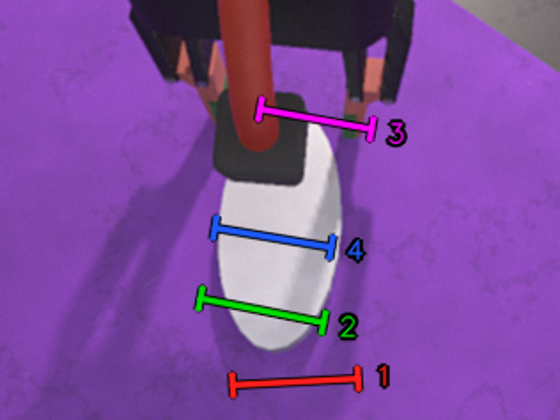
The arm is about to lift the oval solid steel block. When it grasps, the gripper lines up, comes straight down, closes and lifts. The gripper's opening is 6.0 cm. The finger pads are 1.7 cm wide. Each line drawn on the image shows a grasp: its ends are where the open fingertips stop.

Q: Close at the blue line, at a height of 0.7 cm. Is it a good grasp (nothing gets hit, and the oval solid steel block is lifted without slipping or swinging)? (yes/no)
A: no
